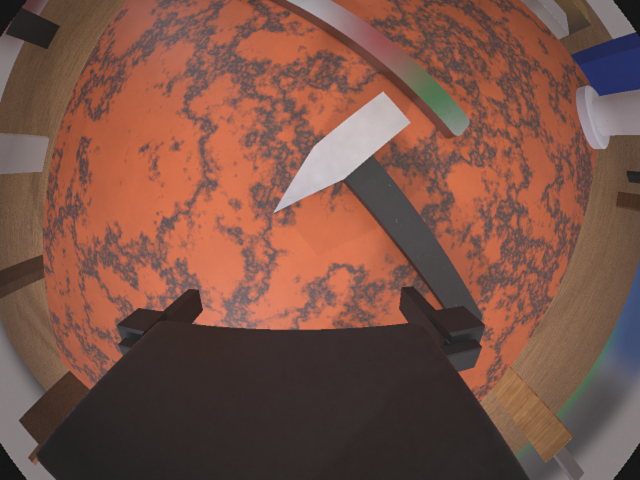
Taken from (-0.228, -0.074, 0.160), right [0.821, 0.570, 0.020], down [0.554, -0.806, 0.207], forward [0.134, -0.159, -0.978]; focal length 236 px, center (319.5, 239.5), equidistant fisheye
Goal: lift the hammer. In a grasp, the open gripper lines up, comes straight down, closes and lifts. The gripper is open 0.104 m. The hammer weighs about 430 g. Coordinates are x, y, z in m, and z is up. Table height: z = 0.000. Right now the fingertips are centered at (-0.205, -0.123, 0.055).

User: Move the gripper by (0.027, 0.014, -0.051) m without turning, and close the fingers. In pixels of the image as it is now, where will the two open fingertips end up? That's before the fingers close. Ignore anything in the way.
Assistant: (272, 274) and (413, 269)

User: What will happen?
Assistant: A finger hits the hammer on the way in.
